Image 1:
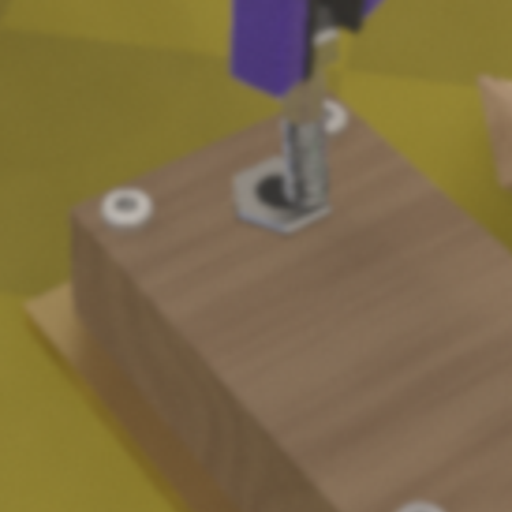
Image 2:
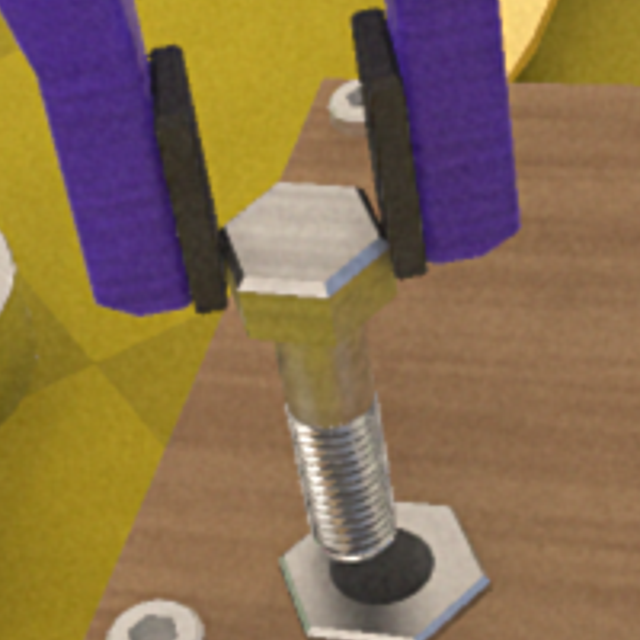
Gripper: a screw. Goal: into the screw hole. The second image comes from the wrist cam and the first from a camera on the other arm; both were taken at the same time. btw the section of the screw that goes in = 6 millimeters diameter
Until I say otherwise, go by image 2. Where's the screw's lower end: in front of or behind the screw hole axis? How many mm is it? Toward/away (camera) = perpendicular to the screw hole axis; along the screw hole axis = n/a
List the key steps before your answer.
Image 2: tip at (354, 529), screw hole at (381, 565)
Image 1: tip at (307, 193), screw hole at (280, 191)
Let g be the gap along the axis, d the offset away from image 2's camera, and s the offset to the right in image 2
s ≈ -1.4 mm
In image 2 it looks 2.7 mm out along the axis: 0.69 g + 0.73 d + 0.01 s = 2.7
In image 1 it looks -0.1 mm out along the axis: 0.73 g - 0.36 d - 0.57 s = -0.1
Solving: g = 0.4 mm, d = 3.3 mm
Answer: Behind, 3.3 mm
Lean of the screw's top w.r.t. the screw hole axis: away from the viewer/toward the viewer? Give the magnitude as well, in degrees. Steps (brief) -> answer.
If it were straight, the screw would be seen about 44° from end-on
It's seen about 39° from end-on
Its top leans 44 - 39 = 5° toward the viewer, so its tip points away from the viewer
Answer: Toward, 5°
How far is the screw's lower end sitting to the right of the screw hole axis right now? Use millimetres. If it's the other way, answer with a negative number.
-1.4
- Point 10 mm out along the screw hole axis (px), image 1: (283, 134)
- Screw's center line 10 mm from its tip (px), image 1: (304, 133)
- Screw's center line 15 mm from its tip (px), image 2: (327, 380)
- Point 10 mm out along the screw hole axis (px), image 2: (364, 458)
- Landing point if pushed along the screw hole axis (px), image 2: (354, 533)
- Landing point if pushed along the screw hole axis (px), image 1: (307, 195)
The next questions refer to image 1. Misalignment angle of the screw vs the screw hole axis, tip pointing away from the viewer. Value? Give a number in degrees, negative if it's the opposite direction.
-3
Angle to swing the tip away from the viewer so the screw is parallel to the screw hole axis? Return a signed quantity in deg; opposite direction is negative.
3
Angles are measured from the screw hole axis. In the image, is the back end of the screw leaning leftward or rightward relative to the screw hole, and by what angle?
Leftward, 4°
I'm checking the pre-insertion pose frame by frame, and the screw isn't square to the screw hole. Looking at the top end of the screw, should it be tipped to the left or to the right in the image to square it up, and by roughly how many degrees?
To the right, about 4°
